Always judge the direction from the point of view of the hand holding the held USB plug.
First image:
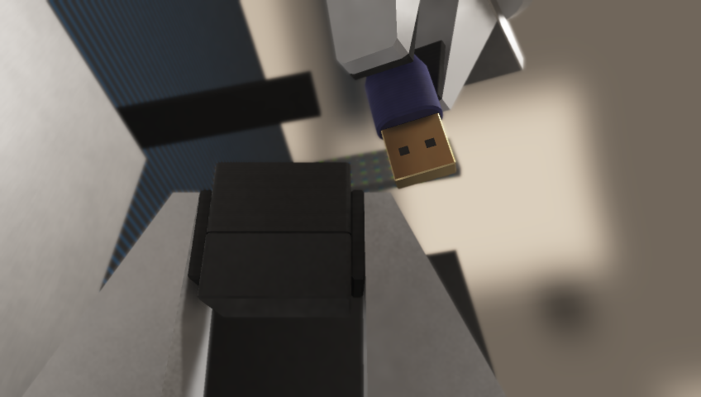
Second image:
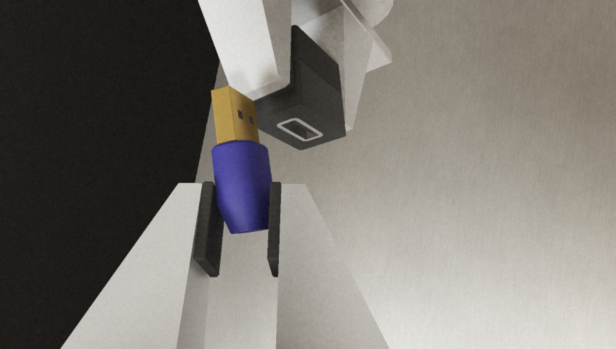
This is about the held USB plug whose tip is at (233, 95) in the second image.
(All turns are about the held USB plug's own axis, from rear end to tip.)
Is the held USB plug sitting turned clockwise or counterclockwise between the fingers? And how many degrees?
counterclockwise, 19°
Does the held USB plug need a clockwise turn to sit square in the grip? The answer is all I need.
yes
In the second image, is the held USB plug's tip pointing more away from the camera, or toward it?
away
